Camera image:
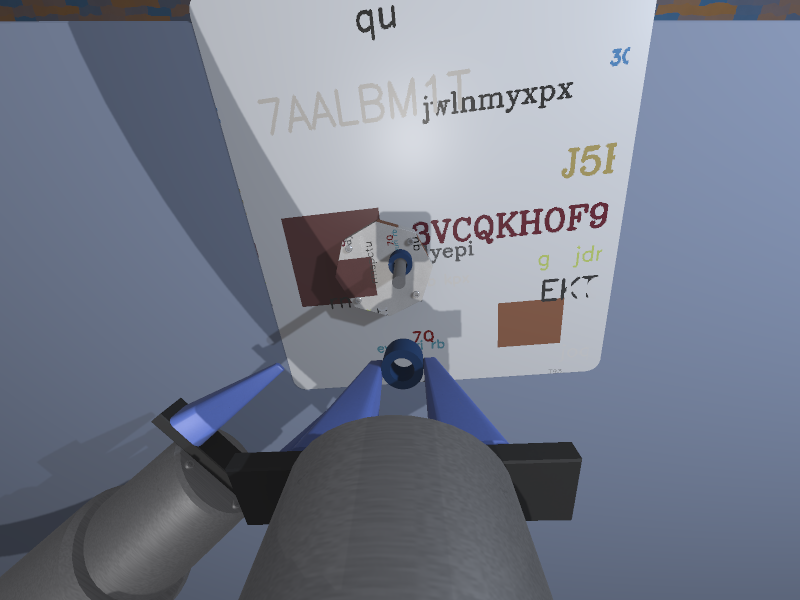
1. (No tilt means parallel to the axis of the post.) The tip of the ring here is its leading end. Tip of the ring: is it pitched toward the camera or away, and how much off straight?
Away, 9.1°
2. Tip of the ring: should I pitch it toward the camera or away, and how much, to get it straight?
Toward, 9.1°
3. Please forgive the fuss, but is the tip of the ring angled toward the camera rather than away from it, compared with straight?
No
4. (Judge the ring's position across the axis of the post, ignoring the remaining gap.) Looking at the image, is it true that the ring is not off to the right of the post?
No
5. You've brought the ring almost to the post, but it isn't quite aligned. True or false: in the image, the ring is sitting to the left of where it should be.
False
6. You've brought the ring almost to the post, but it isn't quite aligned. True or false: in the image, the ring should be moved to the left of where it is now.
True
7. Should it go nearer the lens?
Yes
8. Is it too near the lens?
No
